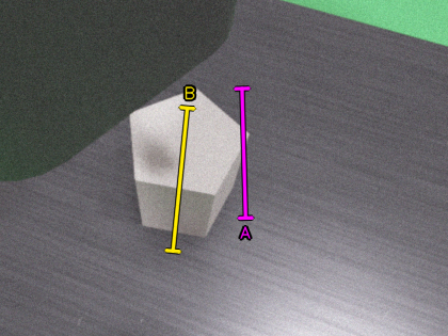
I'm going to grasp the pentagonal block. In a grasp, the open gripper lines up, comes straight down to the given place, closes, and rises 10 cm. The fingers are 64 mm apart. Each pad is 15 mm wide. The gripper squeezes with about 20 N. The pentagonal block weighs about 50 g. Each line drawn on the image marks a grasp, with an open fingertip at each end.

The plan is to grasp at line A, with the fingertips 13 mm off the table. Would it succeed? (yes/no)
no
